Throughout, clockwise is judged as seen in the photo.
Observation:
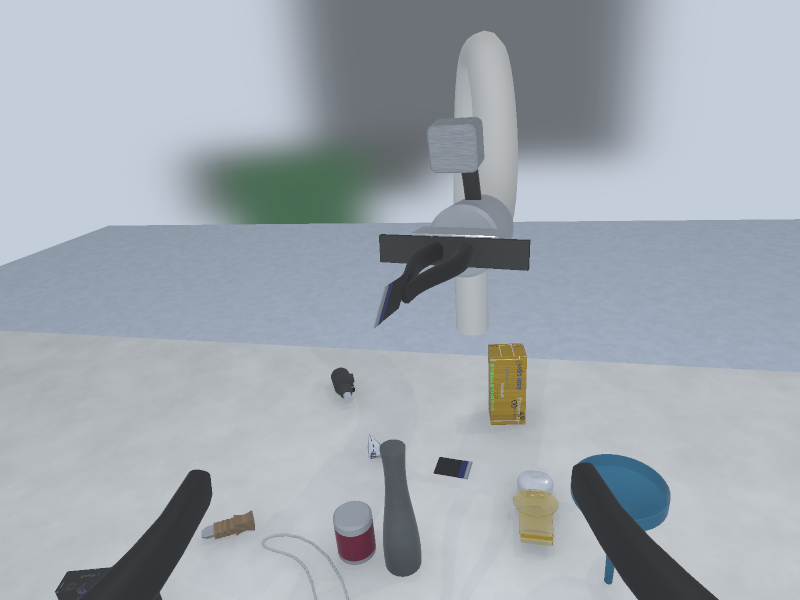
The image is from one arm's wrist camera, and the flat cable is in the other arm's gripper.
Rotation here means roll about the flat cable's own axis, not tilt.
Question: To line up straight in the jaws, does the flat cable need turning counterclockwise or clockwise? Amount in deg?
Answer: counterclockwise, 18 degrees
